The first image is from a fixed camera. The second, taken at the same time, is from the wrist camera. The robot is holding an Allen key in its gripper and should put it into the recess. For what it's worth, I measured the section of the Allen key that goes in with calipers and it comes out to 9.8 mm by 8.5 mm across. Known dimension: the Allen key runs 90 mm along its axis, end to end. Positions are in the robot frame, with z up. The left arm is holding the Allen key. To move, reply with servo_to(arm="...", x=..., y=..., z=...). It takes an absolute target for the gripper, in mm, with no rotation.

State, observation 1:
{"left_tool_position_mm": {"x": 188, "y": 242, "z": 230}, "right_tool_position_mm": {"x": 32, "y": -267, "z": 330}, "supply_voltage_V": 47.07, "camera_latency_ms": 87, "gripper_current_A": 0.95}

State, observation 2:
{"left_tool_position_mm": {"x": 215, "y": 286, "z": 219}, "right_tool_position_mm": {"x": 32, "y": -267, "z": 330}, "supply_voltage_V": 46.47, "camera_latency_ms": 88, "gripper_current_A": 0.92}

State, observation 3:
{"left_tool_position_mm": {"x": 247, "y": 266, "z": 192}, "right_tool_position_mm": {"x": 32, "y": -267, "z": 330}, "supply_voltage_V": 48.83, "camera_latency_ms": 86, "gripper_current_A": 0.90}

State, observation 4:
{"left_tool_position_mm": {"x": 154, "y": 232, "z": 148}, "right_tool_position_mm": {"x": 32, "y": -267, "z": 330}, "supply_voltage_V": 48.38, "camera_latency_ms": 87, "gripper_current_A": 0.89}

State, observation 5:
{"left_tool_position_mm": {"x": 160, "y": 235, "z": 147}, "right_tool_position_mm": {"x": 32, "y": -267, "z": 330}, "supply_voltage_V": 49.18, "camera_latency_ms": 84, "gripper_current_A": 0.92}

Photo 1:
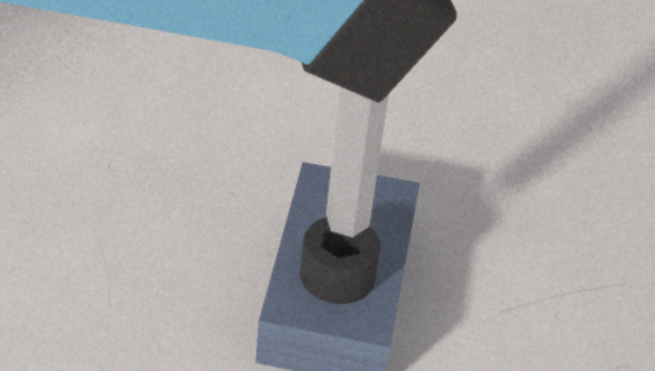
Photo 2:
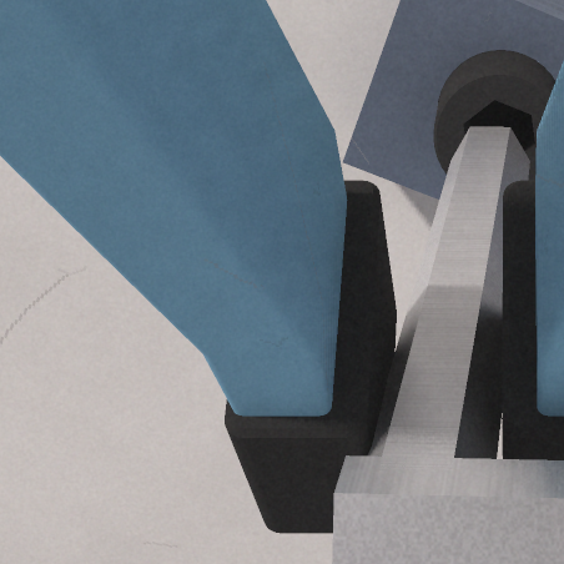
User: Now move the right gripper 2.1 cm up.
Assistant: servo_to(arm="right", x=32, y=-267, z=351)
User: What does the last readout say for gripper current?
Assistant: 0.92 A
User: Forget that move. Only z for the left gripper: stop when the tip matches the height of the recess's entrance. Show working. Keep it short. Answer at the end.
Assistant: Now at {"x": 160, "y": 235, "z": 147}
Move by {"x": 0, "y": 0, "z": -8}
x: 160 + 0 = 160
y: 235 + 0 = 235
z: 147 - 8 = 139
So: servo_to(arm="left", x=160, y=235, z=139)
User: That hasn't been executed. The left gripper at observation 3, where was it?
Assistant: {"x": 247, "y": 266, "z": 192}
